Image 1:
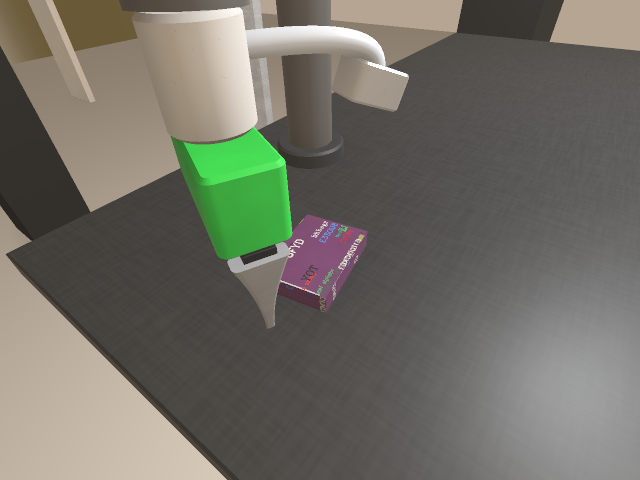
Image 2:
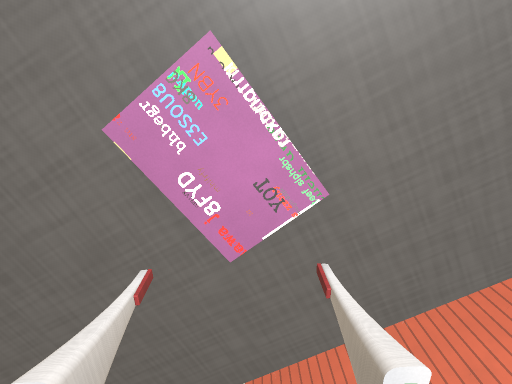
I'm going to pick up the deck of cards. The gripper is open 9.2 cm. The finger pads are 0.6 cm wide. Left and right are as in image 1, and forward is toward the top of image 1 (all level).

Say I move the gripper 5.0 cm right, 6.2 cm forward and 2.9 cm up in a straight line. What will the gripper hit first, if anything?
Nothing
